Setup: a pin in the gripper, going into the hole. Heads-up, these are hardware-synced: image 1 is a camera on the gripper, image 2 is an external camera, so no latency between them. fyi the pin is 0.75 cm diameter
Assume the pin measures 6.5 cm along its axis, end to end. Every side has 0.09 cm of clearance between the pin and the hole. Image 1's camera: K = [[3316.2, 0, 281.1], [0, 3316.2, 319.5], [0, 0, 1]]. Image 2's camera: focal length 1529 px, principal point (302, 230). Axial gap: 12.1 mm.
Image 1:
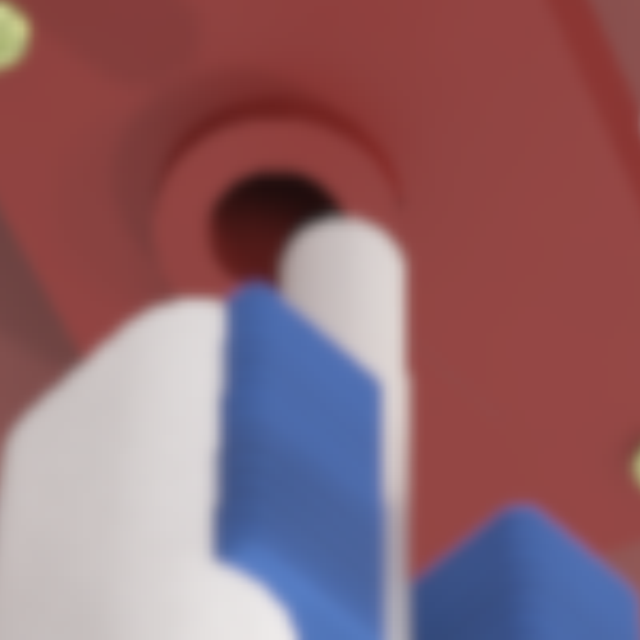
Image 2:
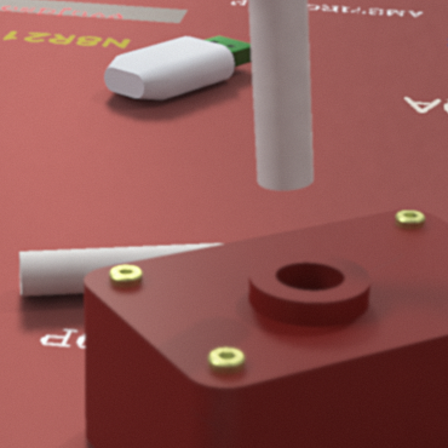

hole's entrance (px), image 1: (277, 232)
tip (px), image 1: (342, 275)
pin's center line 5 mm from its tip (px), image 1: (341, 308)
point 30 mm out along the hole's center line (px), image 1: (265, 471)
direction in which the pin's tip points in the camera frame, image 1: [0.03, -0.41, 0.91]
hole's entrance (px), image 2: (310, 276)
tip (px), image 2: (285, 180)
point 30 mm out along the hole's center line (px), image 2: (321, 60)
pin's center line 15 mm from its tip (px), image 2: (281, 72)
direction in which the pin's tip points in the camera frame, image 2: [0.03, 0.92, 0.40]
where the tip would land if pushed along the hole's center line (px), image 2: (281, 263)
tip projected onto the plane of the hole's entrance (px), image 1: (343, 187)
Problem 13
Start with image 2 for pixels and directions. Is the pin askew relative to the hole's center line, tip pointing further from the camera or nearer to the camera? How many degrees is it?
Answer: 1.0 deg further
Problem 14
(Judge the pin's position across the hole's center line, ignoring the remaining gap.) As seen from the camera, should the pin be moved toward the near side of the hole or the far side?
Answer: near
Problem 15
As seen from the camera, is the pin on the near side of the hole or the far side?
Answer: far
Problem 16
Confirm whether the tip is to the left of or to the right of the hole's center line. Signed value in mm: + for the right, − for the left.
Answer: -3.9
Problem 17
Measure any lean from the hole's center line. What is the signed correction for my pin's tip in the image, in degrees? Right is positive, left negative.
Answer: -4.7°
